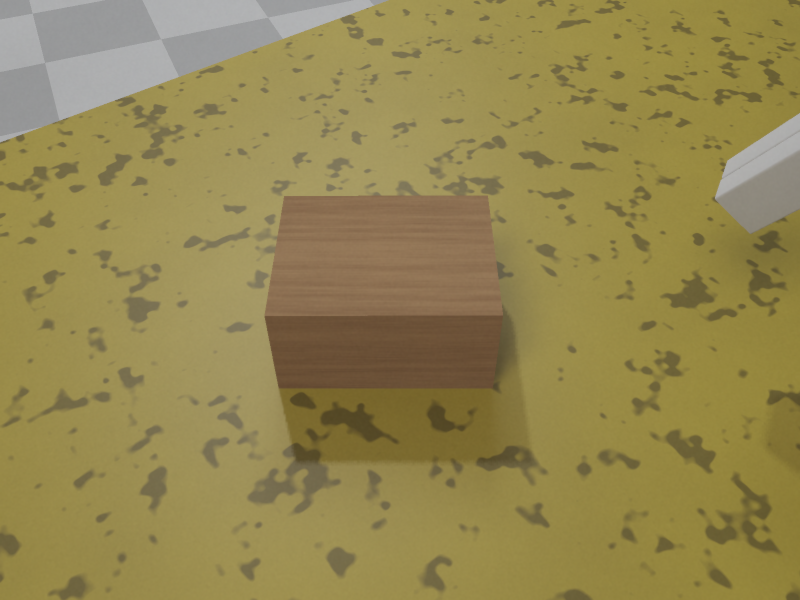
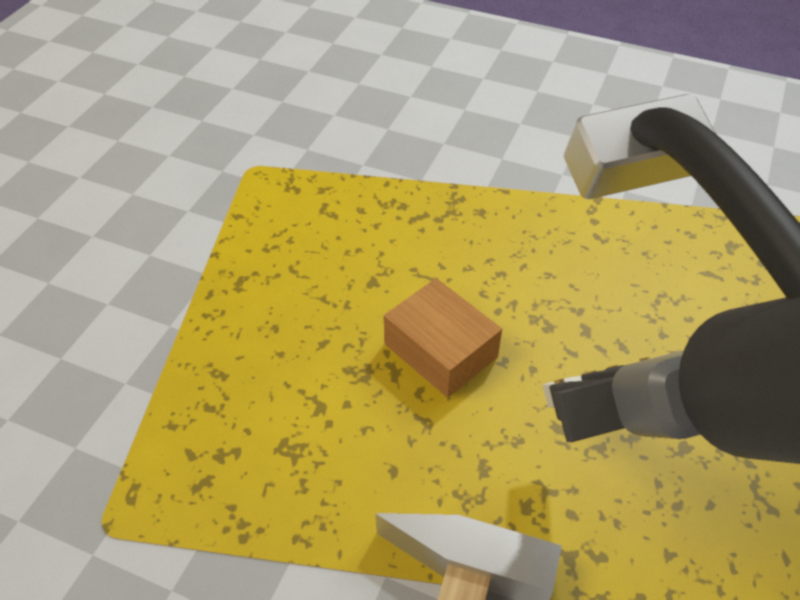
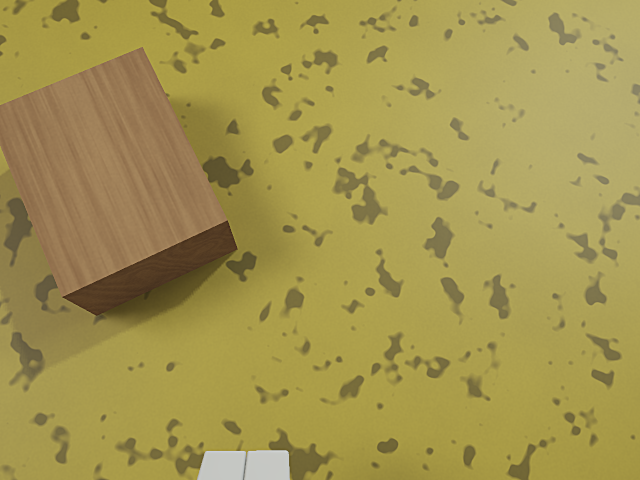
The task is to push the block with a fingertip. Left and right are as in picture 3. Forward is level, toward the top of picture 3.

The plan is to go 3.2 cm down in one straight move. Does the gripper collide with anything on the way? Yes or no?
No
